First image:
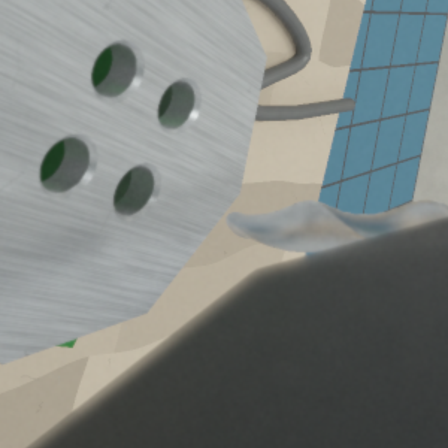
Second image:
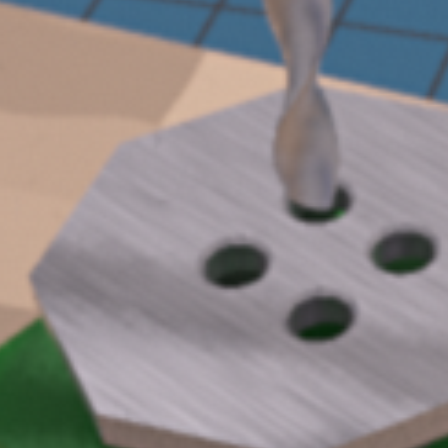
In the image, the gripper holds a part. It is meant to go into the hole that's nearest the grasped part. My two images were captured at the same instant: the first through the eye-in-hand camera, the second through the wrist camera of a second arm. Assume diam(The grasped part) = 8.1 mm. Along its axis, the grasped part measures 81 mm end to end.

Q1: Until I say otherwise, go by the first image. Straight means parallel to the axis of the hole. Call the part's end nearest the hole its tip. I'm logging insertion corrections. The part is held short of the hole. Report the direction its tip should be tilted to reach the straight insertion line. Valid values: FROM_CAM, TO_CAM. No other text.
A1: TO_CAM

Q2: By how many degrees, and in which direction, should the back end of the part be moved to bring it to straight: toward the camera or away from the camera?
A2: 9°, away from the camera

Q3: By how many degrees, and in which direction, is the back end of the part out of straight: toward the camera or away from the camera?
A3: 9°, toward the camera

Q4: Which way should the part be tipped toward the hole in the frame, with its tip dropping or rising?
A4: rising

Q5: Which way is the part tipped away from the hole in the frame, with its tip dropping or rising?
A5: dropping

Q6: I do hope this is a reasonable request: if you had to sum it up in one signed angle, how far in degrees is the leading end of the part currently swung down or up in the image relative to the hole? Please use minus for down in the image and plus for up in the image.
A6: -14°
